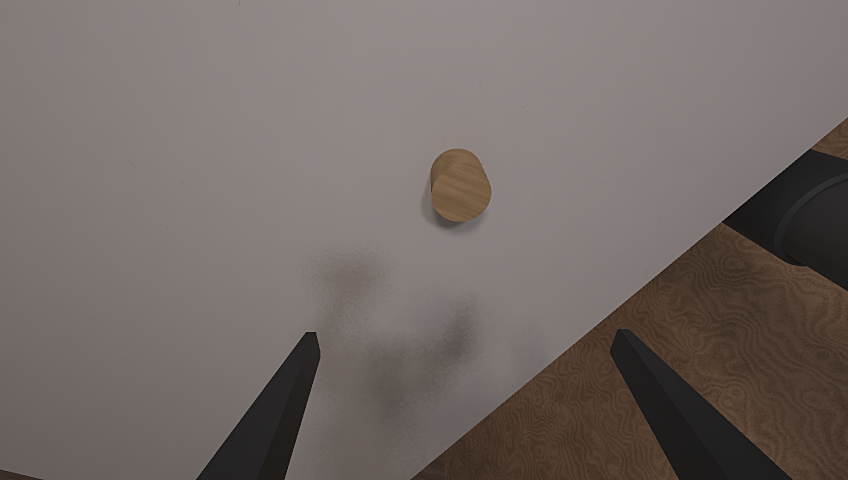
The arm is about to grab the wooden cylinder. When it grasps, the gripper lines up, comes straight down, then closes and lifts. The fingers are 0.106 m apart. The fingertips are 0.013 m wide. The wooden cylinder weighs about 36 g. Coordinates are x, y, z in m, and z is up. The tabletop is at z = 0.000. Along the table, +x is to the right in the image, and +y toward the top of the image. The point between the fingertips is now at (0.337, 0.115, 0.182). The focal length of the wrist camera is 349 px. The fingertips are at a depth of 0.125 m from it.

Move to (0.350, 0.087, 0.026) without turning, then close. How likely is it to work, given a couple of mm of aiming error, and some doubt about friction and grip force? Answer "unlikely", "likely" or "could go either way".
unlikely

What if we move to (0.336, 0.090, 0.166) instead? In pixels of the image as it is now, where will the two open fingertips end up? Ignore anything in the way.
(334, 355) and (578, 352)

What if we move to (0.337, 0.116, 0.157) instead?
(333, 294) and (586, 291)
